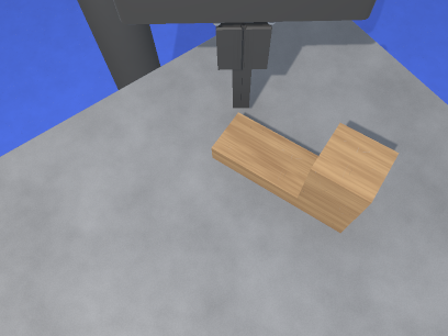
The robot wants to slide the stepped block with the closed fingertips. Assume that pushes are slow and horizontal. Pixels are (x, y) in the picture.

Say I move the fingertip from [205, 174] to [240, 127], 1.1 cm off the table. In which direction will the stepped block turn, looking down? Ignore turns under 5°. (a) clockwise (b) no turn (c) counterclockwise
a
